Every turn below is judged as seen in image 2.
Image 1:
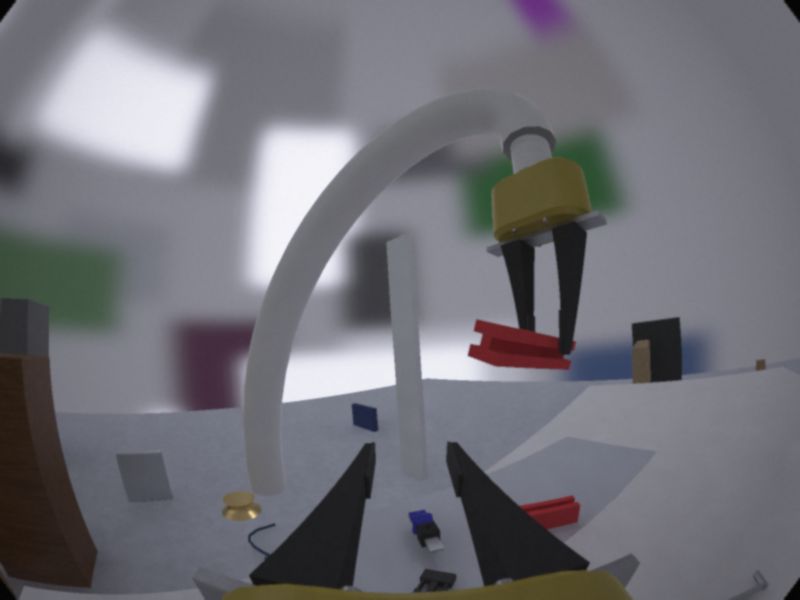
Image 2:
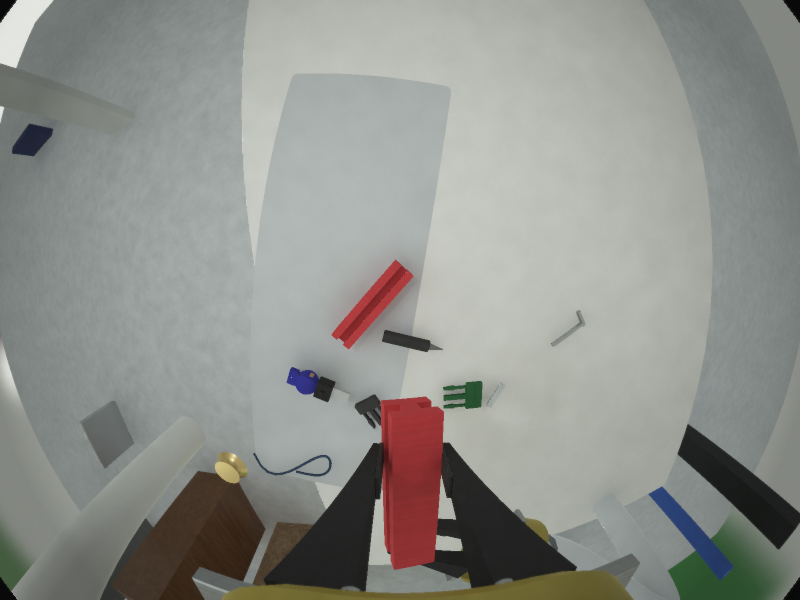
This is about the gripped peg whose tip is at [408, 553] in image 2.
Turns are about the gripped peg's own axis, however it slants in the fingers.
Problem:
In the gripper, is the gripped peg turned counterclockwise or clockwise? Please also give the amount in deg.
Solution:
15° counterclockwise
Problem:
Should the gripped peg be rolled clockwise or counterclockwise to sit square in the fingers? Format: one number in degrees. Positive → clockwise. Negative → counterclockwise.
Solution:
15
